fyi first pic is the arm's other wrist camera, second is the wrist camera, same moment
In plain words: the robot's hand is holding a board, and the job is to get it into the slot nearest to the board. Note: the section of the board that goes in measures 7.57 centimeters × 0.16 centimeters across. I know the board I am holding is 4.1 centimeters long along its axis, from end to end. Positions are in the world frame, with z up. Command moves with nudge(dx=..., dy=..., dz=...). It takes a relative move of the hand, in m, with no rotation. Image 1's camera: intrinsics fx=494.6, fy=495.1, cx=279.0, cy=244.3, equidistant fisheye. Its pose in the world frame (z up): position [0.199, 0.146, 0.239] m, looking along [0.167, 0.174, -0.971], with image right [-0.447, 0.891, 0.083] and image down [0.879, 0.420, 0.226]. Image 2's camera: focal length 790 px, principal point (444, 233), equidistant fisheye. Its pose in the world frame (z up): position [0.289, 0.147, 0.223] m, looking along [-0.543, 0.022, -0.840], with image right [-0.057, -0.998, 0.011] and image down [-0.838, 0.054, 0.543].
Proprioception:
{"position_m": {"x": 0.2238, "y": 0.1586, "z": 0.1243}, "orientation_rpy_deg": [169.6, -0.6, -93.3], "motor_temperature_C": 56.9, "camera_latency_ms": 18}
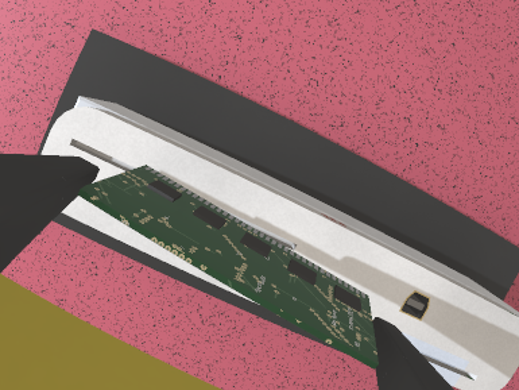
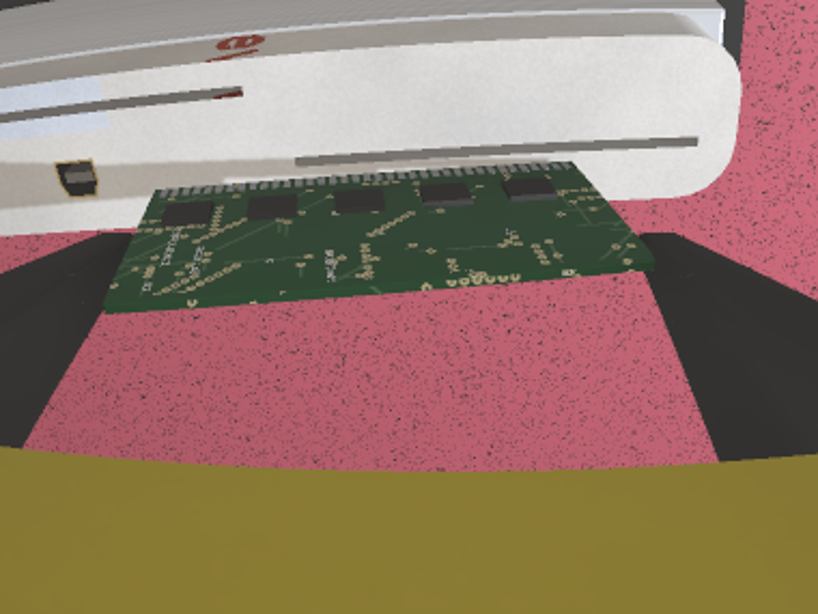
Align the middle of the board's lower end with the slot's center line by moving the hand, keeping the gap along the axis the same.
nudge(dx=0.0003, dy=-0.0242, dz=0.0000)
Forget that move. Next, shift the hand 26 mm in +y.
nudge(dx=0.0000, dy=0.0260, dz=0.0000)
